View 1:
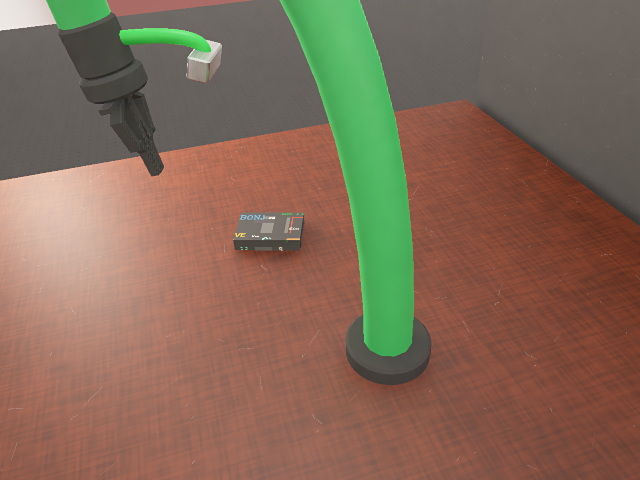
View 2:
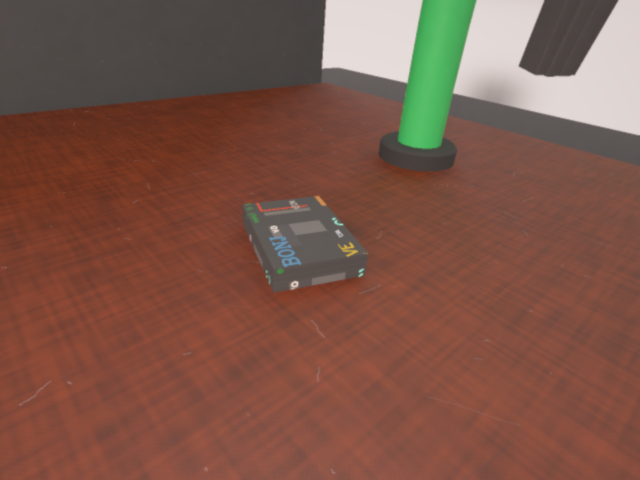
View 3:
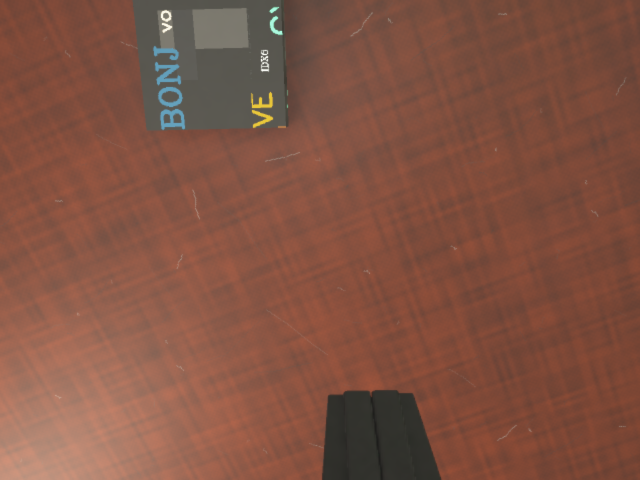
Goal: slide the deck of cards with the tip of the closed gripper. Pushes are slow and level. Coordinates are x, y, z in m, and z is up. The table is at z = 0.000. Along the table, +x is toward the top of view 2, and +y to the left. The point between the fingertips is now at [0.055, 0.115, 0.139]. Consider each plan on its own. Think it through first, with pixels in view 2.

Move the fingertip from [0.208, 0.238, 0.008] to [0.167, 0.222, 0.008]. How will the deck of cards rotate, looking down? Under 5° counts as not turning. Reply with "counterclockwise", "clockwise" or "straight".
Center of mass: [299, 237]
Path: [271, 194] to [286, 217]
The line of the push goes through the center of mass.
That leaves almost no lever to turn it.
Answer: straight

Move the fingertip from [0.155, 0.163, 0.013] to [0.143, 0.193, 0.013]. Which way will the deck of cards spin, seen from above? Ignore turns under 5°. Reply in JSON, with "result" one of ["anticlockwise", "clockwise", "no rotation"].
Center of mass: [299, 237]
Path: [362, 224] to [323, 229]
The line of the push goes through the center of mass.
That leaves almost no lever to turn it.
Answer: {"result": "no rotation"}

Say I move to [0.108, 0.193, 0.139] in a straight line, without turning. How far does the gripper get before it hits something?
Path of the gripper's tip: [546, 70] to [339, 43]
Height above the table: 0.139 m to 0.139 m
Nothing is in the way.
Answer: All the way
